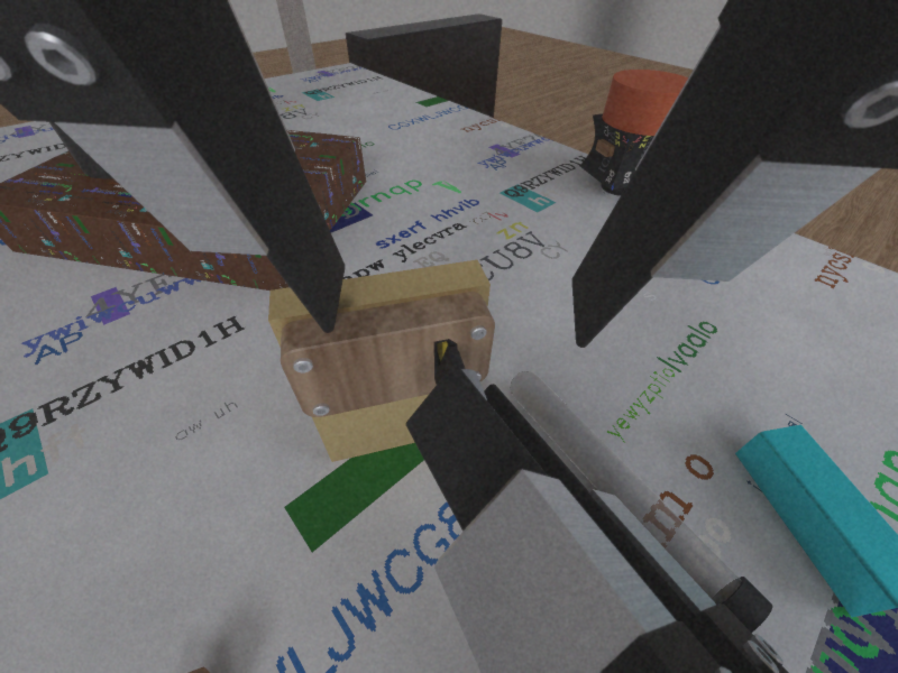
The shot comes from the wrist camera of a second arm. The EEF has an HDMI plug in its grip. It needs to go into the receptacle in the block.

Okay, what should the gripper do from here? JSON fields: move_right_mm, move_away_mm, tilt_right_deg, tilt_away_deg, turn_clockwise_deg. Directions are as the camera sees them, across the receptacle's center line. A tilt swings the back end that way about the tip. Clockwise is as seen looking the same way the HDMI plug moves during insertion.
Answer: {"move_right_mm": 0.0, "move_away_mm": 0.1, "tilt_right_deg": 0, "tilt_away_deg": 0, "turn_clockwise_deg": -16}
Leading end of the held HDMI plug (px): x=447, y=362
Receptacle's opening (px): x=445, y=357
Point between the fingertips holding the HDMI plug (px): x=451, y=403
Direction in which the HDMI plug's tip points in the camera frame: [-0.26, -0.71, 0.66]
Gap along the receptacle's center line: 1.8 mm
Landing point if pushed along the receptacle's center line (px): x=445, y=357
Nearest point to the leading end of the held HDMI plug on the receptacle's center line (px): x=447, y=362
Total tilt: 0 deg
